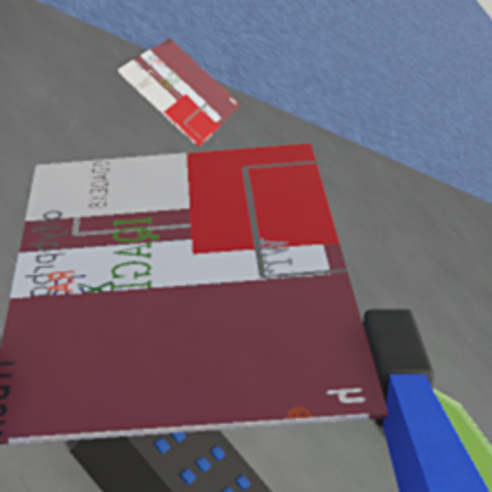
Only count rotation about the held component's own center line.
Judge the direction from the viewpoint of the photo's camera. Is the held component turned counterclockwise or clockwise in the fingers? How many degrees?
counterclockwise, 4°

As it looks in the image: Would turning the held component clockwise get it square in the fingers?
yes
